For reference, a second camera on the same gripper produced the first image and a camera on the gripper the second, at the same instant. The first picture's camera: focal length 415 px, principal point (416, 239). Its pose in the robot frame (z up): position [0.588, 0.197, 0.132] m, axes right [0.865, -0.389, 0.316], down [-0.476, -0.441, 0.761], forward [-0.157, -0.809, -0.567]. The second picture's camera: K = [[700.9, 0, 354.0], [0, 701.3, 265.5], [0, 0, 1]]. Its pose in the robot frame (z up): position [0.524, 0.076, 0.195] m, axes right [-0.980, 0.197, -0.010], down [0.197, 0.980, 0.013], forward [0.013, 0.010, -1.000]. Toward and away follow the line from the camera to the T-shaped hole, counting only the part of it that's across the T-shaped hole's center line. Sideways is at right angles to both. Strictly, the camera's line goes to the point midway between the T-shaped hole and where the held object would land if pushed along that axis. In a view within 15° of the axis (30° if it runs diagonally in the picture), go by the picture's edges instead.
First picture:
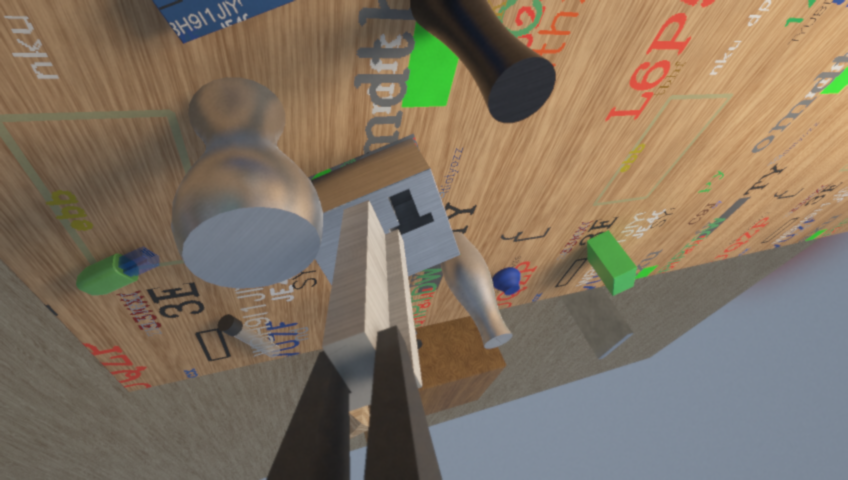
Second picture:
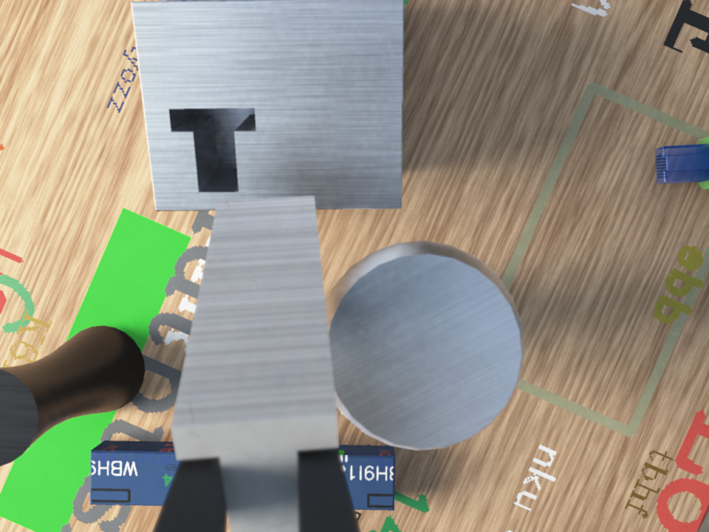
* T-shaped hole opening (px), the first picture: (406, 212)
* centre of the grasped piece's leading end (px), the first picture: (367, 228)
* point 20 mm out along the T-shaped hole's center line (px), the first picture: (415, 233)
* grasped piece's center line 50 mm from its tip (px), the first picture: (365, 300)
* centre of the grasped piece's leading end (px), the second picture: (269, 241)
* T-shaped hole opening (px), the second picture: (215, 151)
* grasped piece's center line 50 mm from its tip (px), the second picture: (265, 362)
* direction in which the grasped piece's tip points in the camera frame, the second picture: [-0.09, -0.47, 0.88]
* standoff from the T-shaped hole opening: 28 mm
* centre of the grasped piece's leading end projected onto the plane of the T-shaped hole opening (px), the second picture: (281, 209)
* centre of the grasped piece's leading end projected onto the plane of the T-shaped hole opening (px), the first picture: (360, 198)
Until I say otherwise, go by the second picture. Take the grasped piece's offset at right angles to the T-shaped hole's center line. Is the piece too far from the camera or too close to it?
Too far from the camera, by 4 mm.
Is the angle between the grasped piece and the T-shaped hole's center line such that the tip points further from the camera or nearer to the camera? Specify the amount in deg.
nearer, 3°
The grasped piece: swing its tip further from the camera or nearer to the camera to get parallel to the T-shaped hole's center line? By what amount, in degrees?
further, 3°
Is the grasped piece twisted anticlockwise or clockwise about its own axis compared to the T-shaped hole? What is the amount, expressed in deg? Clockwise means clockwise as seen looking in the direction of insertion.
anticlockwise, 1°
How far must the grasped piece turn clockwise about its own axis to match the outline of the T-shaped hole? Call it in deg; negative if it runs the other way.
1
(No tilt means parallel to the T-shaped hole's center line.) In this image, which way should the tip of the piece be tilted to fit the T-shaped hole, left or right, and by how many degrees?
Right, 9 degrees
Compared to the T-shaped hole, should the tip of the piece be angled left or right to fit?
Right.
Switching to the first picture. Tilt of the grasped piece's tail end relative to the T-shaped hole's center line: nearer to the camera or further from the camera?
nearer
